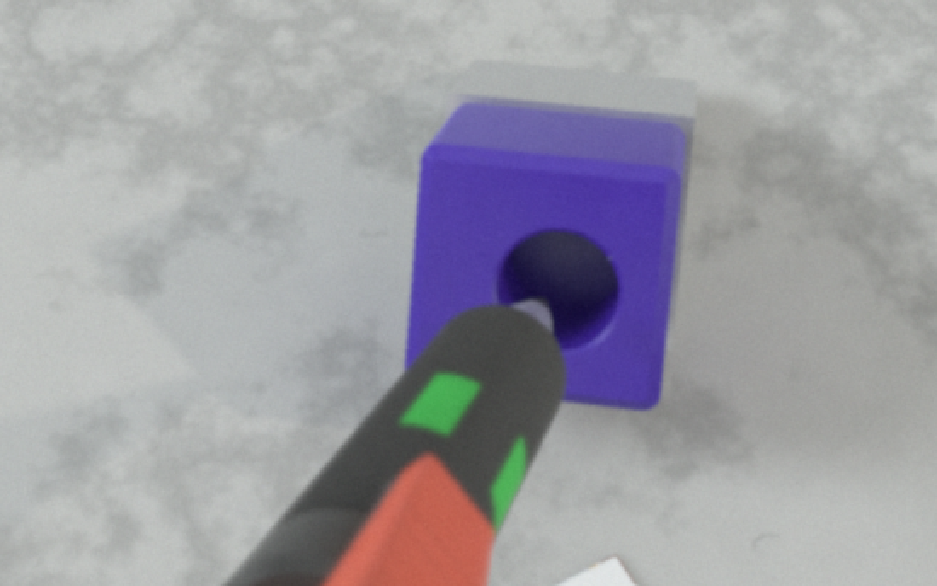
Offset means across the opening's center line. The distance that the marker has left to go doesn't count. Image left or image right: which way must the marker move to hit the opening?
Image right
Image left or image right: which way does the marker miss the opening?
Image left
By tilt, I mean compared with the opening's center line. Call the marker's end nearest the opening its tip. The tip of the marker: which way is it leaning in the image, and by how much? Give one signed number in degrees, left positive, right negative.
-4°
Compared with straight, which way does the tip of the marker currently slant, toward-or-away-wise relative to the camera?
Away from the camera
